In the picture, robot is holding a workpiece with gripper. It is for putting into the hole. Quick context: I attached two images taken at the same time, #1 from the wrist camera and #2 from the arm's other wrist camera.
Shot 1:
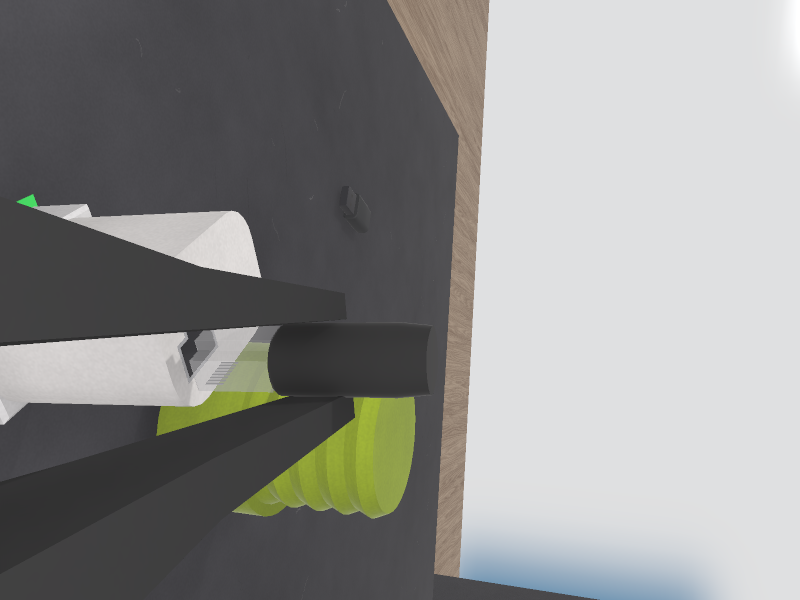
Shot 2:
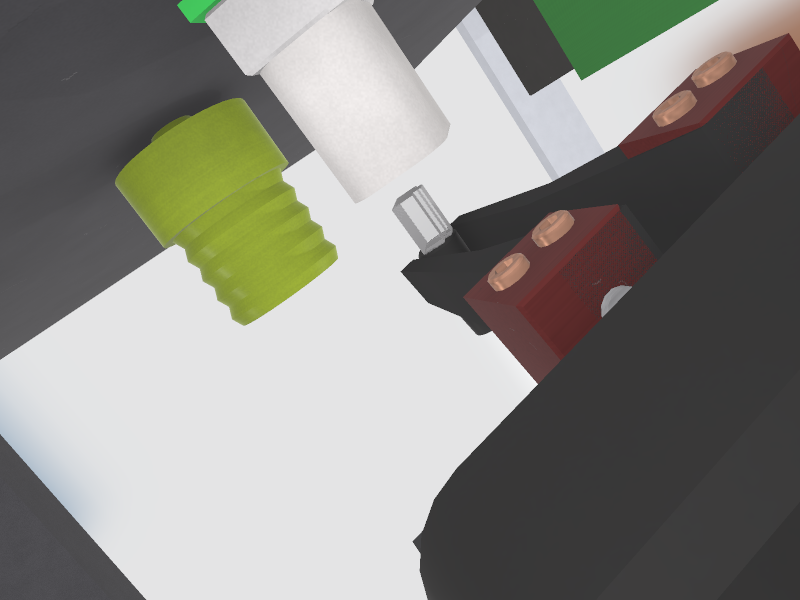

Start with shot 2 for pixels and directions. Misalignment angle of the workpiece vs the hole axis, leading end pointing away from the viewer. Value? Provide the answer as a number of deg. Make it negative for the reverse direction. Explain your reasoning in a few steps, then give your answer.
Leading end at (404, 197)
10 mm back along its center line: (425, 227)
If it were straight, that would be at (425, 227)
The difference has a component of 0.0 px toward the viewer
At about 0.73 px/mm, that's 0.0 / 0.73 = 0.0 mm
Its rear end leans asin(0.0 / 10) = 0° that way
Final answer: 0
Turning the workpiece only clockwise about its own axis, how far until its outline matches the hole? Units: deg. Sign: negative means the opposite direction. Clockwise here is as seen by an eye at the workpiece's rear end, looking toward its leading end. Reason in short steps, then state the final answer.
Across its leading end, its midline runs from (390, 206) to (417, 188)
Matched to the hole, that would run from (390, 206) to (417, 188)
So it's rolled about 0°
Final answer: 0
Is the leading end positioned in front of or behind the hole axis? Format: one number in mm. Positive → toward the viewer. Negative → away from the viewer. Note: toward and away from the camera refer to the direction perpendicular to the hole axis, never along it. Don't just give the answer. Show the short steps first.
Shot 2: leading end at (404, 197), hole at (388, 177)
Shot 1: leading end at (207, 358), hole at (198, 346)
Let g be the gap along the axis, d the offset away from shot 2's camera, and s the offset to the right in shot 2
s ≈ 0.3 mm
In shot 2 it looks 6.5 mm out along the axis: 0.99 g - 0.1 d = 6.5
In shot 1 it looks 1.5 mm out along the axis: 0.87 g + 0.46 d - 0.16 s = 1.5
Solving: g = 5.8 mm, d = -7.6 mm
Final answer: 7.6
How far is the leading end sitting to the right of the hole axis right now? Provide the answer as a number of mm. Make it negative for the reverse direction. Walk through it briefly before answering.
Leading end at (404, 197), hole at (388, 177)
Gap along the axis ≈ 5.8 mm
Pushed straight in, it lands at (391, 179)
Its miss has a component of 1.2 px to the right
Scale that way ≈ 3.75 px/mm
Offset = 1.2 / 3.75 = 0.3 mm
Final answer: 0.3
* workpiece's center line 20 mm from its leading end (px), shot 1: (307, 359)
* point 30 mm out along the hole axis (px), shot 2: (449, 263)
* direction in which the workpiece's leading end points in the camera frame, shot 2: [-0.58, -0.77, -0.26]
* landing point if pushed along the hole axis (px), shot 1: (179, 358)
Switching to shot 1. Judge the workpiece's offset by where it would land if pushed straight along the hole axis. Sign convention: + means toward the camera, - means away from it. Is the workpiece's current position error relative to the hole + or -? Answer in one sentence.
The error is +.
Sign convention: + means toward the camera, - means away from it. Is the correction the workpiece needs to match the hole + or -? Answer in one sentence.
The correction is -.
